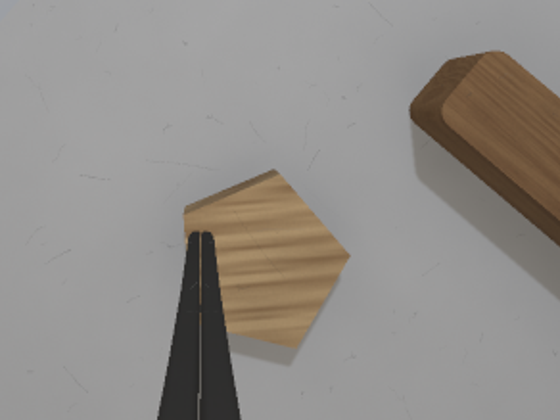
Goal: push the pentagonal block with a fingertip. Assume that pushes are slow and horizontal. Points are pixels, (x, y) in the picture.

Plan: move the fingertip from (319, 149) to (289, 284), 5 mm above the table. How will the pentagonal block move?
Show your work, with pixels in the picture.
In the picture, it goes mostly down.
The center of mass is at (257, 256).
The push's line passes right of the center of mass.
Pushing down, right of the center of mass, turns it clockwise.
Answer: It slides, and turns clockwise by about 40° (seen from above).
